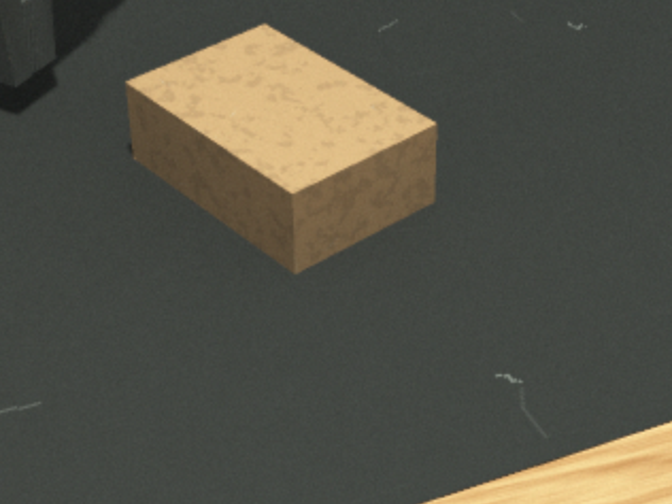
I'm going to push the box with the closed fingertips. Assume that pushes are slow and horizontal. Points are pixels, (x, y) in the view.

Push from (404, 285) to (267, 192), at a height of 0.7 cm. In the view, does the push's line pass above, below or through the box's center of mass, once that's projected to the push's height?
Below it

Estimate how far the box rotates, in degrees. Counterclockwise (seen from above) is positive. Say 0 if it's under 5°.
-14
